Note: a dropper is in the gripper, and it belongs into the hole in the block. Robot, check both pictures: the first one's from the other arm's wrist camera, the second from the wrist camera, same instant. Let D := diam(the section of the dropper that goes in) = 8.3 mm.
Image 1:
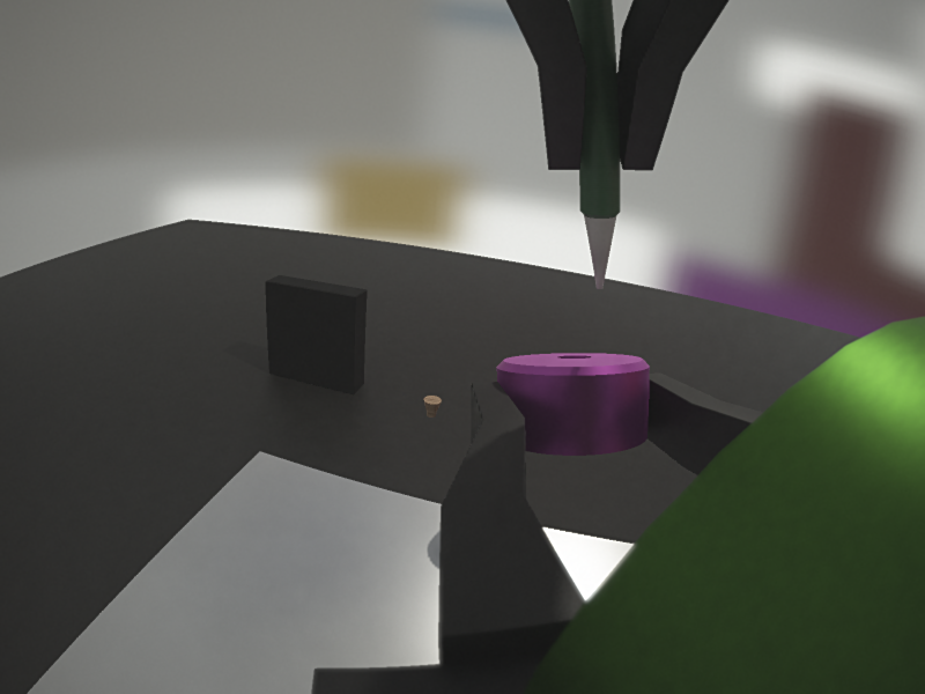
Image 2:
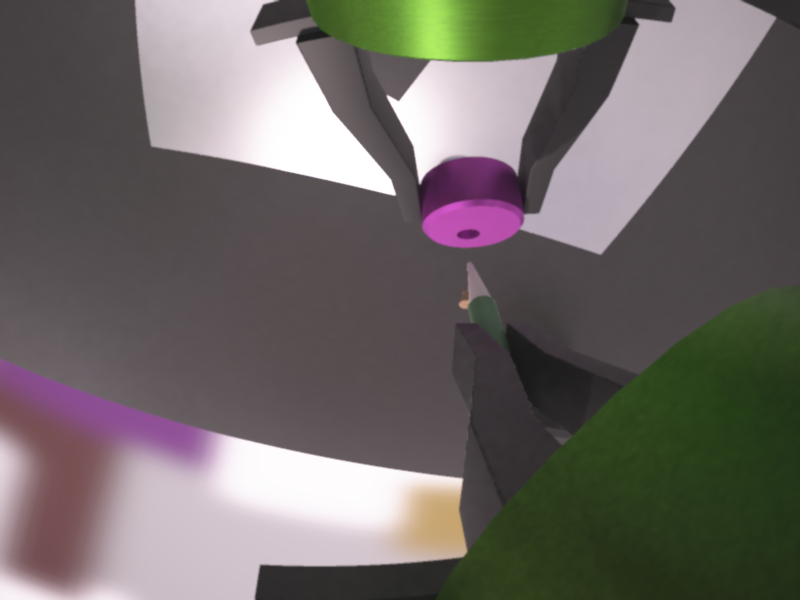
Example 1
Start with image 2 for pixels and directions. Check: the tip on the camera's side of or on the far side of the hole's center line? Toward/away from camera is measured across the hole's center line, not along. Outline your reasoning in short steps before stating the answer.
Image 2: tip at (469, 263), hole at (468, 234)
Image 1: tip at (599, 288), hole at (574, 357)
Let g be the gap along the axis, d the offset away from image 2's camera, and s the offset to the right in image 2
s ≈ -0.7 mm
In image 2 it looks 11.0 mm out along the axis: 0.91 g + 0.42 d = 11.0
In image 1 it looks 7.0 mm across the axis (right is positive): -0.4 d - 0.91 s = 7.0
Solving: g = 19.4 mm, d = -15.9 mm
Final answer: camera's side
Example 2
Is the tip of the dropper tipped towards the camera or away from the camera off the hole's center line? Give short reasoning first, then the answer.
If it were straight, the dropper would be seen about 69° from end-on
It's seen about 47° from end-on
Its tail end leans 69 - 47 = 22° towards the camera, so its tip points away from the camera
Final answer: away
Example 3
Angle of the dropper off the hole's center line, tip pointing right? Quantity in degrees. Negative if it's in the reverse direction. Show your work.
Tip at (469, 263)
20 mm back along its center line: (481, 304)
If it were straight, that would be at (474, 314)
The difference has a component of 7.9 px right
At about 2.79 px/mm, that's 7.9 / 2.79 = 2.8 mm
Its tail end leans asin(2.8 / 20) = 8° that way, so its tip points left
Final answer: -8
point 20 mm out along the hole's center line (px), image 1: (573, 288)
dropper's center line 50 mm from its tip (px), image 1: (596, 92)
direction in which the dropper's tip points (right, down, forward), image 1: [0.09, 0.88, 0.46]
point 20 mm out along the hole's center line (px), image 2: (472, 278)
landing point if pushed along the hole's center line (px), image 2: (465, 218)
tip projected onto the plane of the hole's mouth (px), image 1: (600, 361)
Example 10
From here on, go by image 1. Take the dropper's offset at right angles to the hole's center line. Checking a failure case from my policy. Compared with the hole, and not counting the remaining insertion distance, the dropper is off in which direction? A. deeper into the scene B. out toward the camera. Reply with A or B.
B
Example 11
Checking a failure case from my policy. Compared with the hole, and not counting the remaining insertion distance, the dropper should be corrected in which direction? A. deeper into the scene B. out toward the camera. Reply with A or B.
A
